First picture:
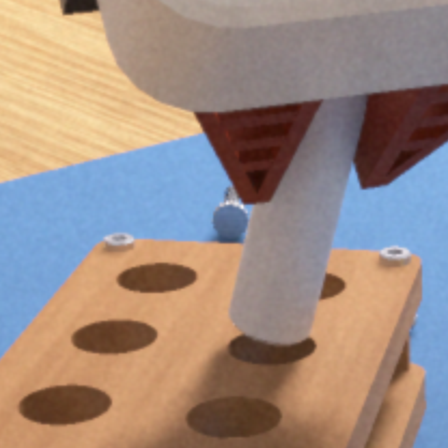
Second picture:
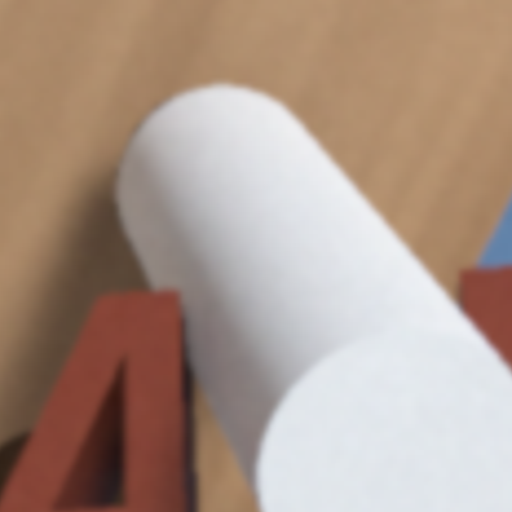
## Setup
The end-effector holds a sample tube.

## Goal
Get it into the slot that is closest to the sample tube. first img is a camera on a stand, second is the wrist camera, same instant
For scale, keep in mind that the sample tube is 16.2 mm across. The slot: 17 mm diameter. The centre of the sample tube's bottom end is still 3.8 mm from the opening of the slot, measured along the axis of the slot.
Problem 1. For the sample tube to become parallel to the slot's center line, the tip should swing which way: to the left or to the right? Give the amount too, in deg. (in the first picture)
Right, 14°
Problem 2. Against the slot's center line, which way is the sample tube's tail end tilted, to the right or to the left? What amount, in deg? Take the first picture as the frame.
Right, 14°
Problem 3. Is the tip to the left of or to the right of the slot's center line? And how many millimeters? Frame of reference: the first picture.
Left, 0.4 mm
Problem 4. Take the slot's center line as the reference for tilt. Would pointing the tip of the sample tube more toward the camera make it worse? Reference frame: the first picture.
No
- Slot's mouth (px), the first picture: (271, 346)
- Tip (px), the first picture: (268, 325)
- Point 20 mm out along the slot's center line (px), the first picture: (267, 245)
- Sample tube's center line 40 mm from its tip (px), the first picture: (314, 134)
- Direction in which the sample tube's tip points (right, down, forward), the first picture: [-0.19, 0.94, 0.27]
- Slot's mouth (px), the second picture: (219, 193)
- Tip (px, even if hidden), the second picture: (216, 184)
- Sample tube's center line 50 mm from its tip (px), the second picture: (378, 433)
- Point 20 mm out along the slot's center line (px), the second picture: (209, 231)
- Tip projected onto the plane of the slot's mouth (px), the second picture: (218, 178)
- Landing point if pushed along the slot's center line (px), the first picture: (269, 344)
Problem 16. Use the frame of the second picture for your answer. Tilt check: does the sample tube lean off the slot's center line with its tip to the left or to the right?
Left
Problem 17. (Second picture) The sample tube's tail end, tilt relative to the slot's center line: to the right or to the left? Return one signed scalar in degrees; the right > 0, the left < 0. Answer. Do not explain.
+13
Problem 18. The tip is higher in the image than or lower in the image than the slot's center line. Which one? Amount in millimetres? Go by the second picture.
Higher, 1.2 mm
